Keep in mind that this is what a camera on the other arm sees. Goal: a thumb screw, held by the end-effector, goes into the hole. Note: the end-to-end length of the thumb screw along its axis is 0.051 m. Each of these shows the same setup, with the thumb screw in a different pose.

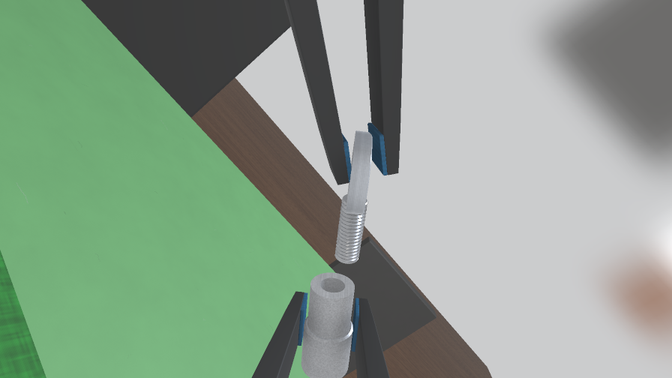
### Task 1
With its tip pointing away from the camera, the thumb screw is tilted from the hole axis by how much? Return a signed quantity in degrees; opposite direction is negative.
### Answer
+7

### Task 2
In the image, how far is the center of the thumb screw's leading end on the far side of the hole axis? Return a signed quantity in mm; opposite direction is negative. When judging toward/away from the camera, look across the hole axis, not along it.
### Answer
+2.9

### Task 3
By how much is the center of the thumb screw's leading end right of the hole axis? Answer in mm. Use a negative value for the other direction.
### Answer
+4.5

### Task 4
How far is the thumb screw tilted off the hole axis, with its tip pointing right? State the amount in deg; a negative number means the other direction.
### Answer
-1

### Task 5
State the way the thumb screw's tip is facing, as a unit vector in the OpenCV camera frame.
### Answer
[-0.10, 0.86, 0.49]

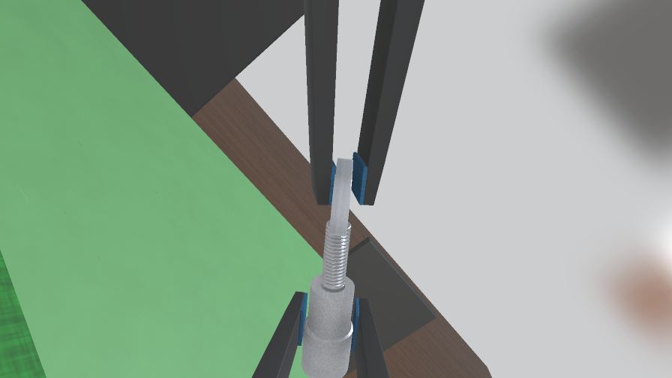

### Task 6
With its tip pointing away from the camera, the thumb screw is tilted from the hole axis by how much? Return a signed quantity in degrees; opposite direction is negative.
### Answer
0

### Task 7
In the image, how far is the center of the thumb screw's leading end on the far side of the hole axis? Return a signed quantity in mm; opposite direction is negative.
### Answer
0.0

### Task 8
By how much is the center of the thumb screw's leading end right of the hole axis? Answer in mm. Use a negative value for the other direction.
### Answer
0.0

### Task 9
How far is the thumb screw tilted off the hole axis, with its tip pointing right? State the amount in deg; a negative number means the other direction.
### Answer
0

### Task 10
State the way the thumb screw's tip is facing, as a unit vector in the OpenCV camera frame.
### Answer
[-0.08, 0.92, 0.38]

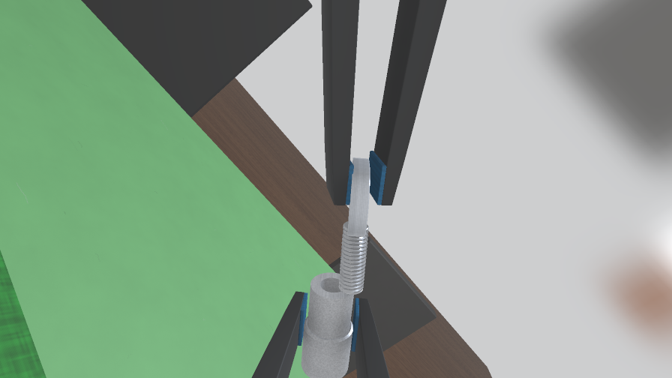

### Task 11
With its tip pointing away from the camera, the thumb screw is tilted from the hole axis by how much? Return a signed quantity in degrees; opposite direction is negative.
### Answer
-3

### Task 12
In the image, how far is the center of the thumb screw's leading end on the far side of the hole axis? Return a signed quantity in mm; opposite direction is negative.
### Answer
-5.6

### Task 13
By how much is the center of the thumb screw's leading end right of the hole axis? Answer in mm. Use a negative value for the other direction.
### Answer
+7.5

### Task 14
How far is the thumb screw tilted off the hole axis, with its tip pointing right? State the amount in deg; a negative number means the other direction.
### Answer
+2

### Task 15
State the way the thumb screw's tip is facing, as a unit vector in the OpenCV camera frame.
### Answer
[-0.06, 0.94, 0.34]

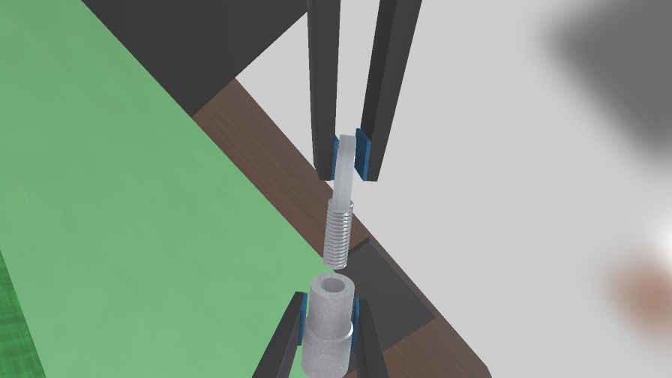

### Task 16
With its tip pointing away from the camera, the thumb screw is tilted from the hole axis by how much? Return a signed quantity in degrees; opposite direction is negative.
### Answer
0

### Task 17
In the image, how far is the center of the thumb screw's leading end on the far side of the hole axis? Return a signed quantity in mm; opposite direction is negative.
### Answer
0.0

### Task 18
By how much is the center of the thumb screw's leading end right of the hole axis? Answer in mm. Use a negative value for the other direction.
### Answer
-0.1

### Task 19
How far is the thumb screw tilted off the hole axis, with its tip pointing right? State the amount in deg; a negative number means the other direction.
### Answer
0

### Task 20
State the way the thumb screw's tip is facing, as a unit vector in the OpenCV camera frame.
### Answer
[-0.09, 0.92, 0.39]

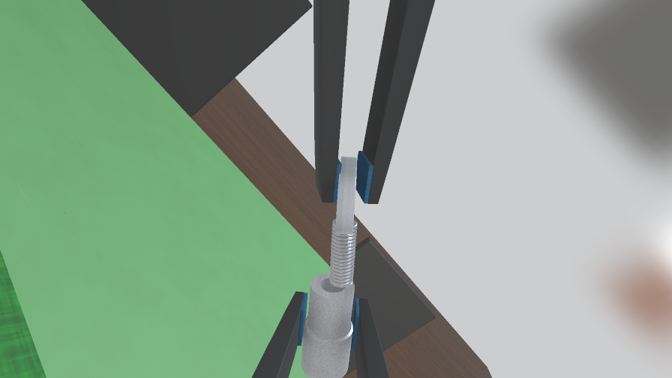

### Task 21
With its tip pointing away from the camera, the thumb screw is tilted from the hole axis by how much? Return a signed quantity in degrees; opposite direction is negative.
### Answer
0

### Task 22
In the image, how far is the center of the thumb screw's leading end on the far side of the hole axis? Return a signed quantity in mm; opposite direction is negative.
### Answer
+0.8

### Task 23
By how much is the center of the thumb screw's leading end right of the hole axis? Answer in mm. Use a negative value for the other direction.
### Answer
+3.3

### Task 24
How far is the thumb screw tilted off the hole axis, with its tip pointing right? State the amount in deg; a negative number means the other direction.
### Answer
+2

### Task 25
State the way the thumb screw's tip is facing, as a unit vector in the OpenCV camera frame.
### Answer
[-0.05, 0.92, 0.39]

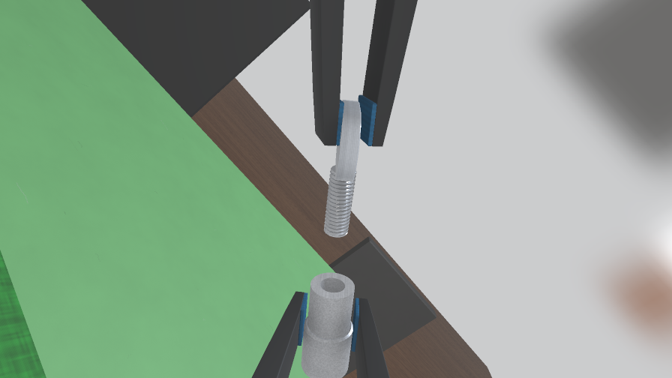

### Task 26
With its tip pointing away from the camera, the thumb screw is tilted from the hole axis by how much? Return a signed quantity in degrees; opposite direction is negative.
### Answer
+5

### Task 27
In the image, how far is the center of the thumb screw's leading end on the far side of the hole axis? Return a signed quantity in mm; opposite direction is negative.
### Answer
+4.3

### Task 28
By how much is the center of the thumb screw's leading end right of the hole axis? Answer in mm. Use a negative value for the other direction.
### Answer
-0.9

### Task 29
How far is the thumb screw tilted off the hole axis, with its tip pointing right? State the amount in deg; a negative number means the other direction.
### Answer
-1

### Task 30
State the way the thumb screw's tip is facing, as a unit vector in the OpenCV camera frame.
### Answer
[-0.10, 0.88, 0.46]

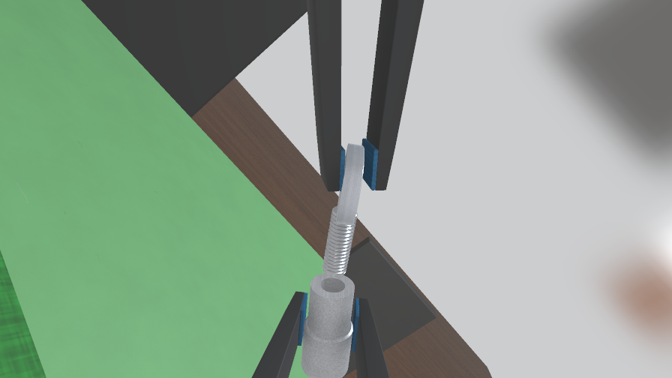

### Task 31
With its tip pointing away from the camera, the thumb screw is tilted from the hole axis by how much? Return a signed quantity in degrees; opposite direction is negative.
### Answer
+3

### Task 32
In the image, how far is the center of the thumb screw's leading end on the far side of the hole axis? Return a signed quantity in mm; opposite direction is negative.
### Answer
-0.1

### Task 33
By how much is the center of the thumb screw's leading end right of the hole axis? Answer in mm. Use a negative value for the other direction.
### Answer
0.0

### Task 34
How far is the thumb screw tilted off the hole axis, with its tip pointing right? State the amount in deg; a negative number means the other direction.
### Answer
-4

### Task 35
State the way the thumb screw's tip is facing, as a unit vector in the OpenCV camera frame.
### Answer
[-0.15, 0.89, 0.43]

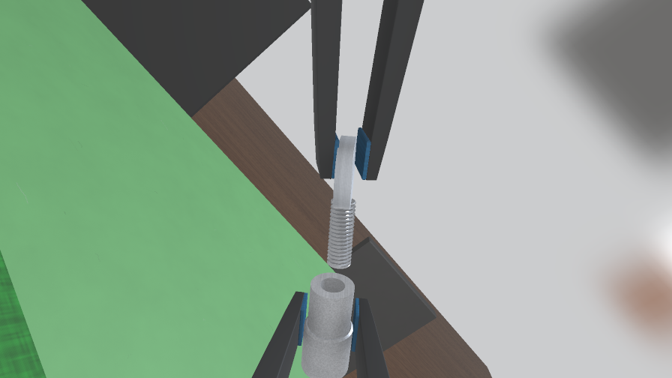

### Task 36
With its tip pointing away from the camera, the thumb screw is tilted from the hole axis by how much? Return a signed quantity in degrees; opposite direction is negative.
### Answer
-5

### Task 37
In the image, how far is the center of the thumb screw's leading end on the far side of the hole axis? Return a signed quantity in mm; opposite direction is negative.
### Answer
+1.6

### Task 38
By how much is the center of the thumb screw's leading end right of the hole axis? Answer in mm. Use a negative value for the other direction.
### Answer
+1.6

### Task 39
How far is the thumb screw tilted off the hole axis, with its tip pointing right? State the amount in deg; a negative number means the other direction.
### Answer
+1

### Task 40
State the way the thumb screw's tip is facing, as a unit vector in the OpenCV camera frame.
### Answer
[-0.06, 0.95, 0.30]
